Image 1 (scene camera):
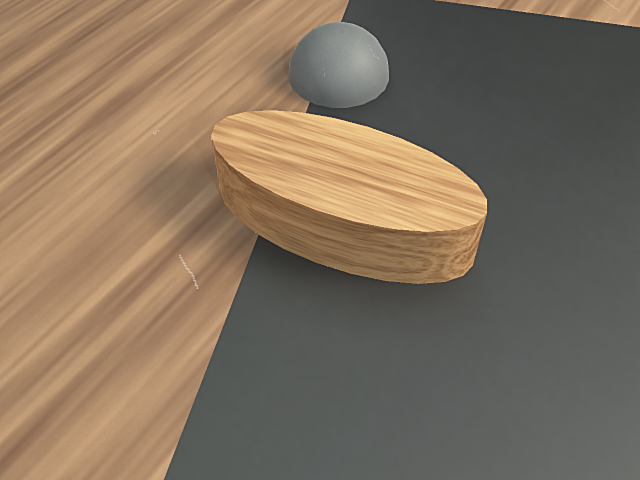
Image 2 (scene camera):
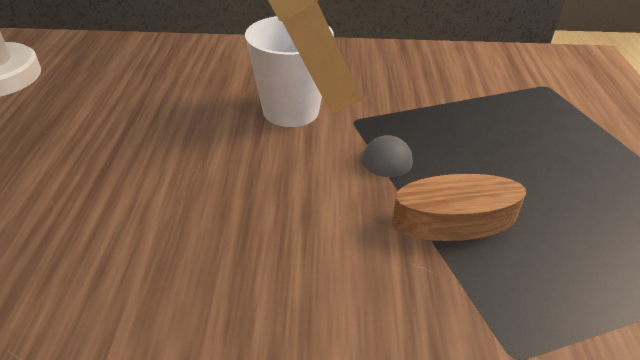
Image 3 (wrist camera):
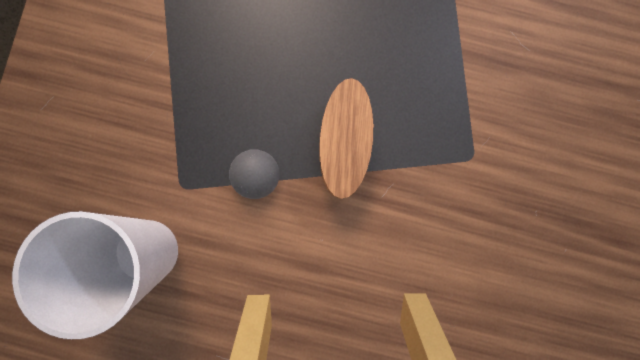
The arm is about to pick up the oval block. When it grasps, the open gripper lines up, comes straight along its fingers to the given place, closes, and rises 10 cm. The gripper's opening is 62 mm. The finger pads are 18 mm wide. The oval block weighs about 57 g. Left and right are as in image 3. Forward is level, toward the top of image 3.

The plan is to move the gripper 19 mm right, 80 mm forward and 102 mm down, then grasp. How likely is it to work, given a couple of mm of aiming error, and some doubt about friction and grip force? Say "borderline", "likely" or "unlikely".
borderline

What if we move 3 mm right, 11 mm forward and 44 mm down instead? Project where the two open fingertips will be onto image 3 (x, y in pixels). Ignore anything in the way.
[285, 265] and [385, 264]

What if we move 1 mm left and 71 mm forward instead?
[269, 159] and [396, 158]

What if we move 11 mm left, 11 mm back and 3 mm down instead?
[247, 329] and [376, 328]

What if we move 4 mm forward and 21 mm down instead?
[276, 286] and [390, 285]
